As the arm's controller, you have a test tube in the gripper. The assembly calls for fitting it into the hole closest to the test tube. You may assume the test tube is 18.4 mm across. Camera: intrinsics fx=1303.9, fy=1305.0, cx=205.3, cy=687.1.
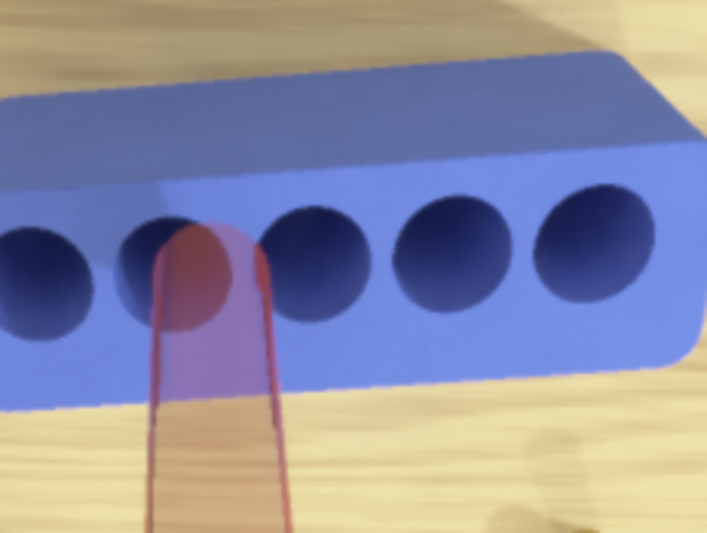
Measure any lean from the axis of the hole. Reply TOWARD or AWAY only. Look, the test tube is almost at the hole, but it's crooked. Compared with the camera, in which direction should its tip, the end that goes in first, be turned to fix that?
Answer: AWAY
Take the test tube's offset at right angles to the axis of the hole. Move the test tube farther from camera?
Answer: Yes
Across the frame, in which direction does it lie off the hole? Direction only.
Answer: right
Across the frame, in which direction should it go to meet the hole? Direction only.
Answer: left
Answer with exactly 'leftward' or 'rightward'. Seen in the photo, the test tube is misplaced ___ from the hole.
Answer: rightward
